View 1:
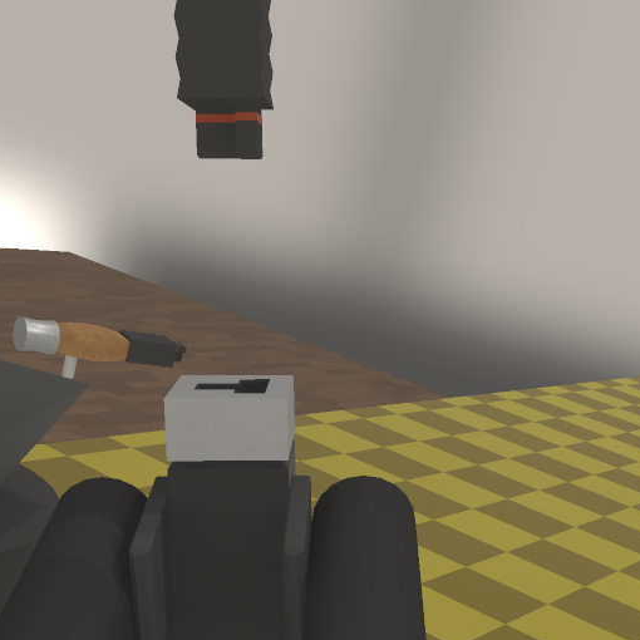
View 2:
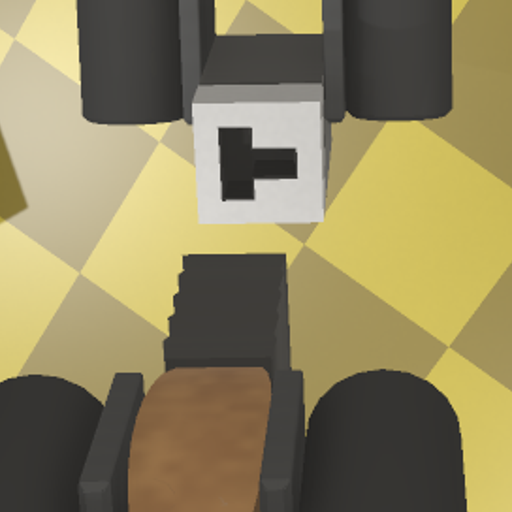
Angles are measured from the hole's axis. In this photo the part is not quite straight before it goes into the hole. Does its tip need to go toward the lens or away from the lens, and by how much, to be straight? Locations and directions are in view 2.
Away from the lens, 3.9°
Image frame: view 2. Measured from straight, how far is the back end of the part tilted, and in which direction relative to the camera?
3.9°, away from the camera
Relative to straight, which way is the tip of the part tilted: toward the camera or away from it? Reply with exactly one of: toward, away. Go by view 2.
toward
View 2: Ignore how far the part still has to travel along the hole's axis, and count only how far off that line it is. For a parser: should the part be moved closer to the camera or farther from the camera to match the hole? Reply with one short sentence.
It should be moved closer to the camera.
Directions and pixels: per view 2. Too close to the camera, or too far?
Too far.
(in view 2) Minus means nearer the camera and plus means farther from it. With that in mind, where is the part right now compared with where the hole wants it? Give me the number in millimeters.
+4 mm
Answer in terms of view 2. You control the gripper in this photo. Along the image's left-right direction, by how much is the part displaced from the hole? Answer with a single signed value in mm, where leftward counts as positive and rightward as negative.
-1 mm
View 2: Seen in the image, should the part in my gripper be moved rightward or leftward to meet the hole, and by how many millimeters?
Leftward, 1 mm
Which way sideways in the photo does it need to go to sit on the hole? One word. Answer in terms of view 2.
left
